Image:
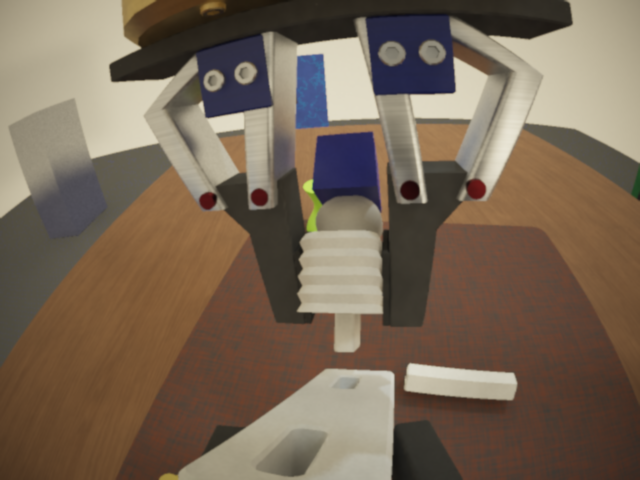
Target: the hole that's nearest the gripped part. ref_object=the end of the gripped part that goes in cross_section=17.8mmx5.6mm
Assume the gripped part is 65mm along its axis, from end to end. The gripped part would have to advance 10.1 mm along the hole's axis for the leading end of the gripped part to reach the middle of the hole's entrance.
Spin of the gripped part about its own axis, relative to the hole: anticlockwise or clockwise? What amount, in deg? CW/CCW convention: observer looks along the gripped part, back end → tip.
0°
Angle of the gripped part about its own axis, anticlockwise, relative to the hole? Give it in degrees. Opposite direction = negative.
0
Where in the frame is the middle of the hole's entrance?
x=346, y=381
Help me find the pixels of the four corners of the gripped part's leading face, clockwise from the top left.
x=333, y=351, x=343, y=345, x=359, y=346, x=353, y=352
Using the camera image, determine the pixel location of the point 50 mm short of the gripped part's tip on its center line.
x=350, y=190
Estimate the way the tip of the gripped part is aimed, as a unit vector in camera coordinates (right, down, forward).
[-0.03, 0.97, -0.22]
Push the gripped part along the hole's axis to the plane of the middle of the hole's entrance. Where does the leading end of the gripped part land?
x=346, y=381
